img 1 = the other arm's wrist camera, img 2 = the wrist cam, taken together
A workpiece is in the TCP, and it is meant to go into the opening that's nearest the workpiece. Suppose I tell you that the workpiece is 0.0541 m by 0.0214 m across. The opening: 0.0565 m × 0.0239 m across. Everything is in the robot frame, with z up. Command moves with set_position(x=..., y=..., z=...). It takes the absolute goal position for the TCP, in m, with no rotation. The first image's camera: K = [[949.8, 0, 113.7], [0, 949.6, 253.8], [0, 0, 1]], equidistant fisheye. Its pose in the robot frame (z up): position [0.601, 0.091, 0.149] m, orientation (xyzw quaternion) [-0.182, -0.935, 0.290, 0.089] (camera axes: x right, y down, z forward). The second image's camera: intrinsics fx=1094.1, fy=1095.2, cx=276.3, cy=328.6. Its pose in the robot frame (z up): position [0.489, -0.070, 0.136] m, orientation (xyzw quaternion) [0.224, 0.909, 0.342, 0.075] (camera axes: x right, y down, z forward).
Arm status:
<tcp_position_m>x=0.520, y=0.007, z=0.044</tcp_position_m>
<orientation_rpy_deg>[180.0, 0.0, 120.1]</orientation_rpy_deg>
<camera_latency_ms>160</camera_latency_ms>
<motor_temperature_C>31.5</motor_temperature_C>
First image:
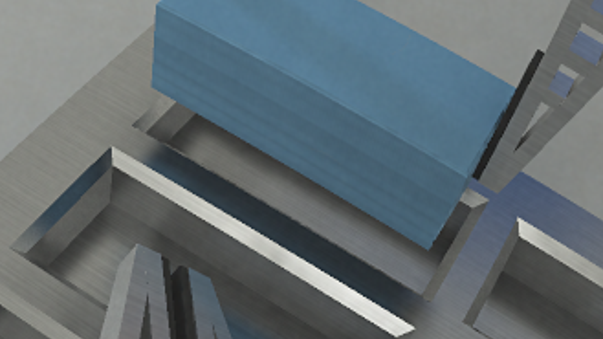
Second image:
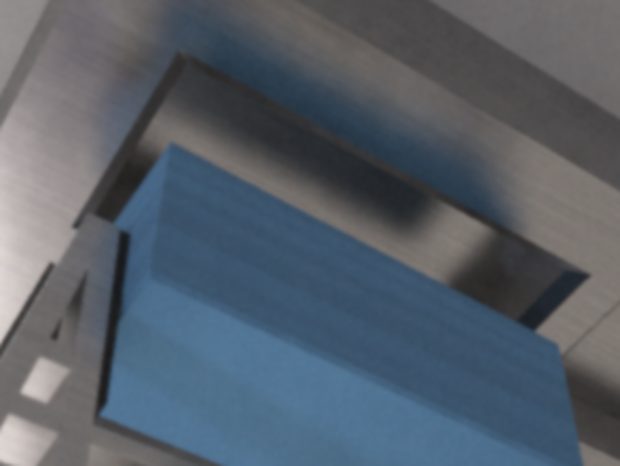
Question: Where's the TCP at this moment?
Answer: x=0.520, y=0.007, z=0.044
